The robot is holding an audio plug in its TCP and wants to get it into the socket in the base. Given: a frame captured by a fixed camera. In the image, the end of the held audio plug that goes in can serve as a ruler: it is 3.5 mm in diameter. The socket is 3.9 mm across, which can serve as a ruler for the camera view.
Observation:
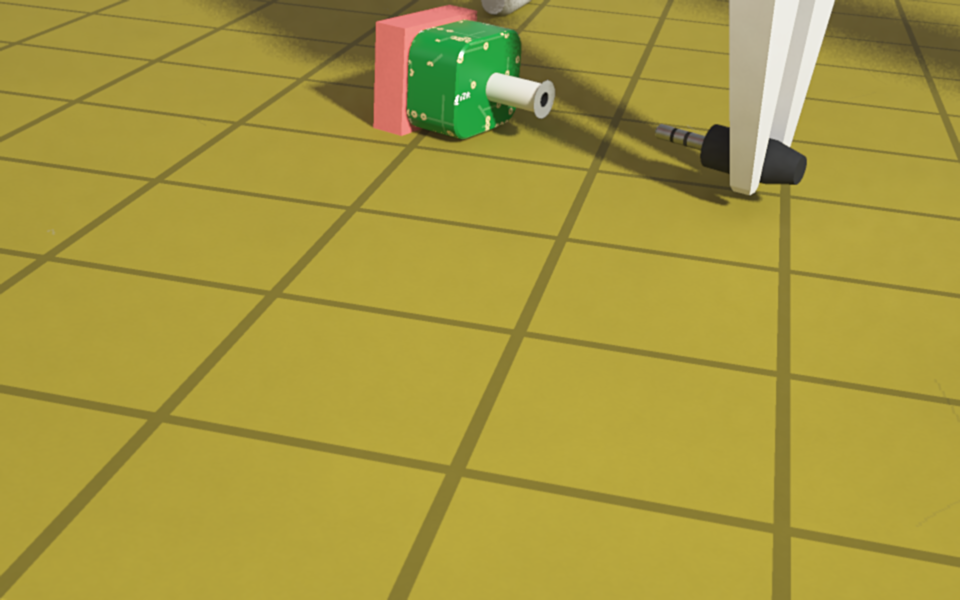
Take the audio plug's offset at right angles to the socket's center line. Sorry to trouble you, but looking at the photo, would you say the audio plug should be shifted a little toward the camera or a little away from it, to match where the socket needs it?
toward

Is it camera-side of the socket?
No.

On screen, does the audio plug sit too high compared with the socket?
No

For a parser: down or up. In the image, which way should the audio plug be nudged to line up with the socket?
up

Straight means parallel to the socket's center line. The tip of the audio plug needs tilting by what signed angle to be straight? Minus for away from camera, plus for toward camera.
+2°
